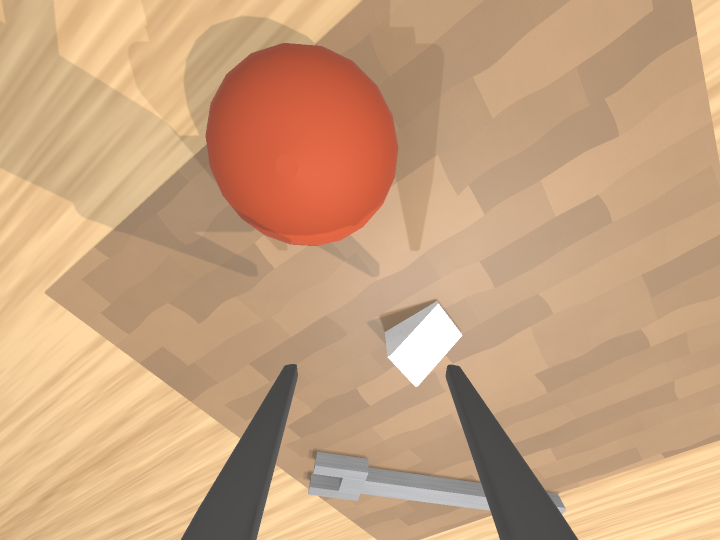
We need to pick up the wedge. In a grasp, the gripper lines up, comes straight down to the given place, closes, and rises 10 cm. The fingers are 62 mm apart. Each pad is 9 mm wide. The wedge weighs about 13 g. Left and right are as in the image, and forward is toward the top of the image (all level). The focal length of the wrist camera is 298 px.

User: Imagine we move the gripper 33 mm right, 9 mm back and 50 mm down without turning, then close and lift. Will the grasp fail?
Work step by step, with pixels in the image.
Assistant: Open fingertips: (373, 318) and (479, 319)
Their height above the table: 6 mm
Way in: clear.
The fingers overlap it by 8 mm from their tips.
They meet a corner or a slope.
That's too steep for friction to hold.
Answer: Yes

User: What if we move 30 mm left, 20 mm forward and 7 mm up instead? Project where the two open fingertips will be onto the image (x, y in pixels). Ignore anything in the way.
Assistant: (207, 344) and (377, 345)

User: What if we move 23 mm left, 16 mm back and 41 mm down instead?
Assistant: (272, 338) and (382, 338)

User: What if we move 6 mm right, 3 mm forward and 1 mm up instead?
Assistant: (310, 367) and (461, 367)

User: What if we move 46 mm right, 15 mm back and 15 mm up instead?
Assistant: (410, 426) and (568, 427)

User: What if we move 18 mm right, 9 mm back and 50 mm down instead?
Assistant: (345, 318) and (452, 319)

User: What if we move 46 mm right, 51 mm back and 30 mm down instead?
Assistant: (394, 397) and (501, 398)

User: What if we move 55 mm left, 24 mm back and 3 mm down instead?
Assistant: (185, 404) and (319, 405)
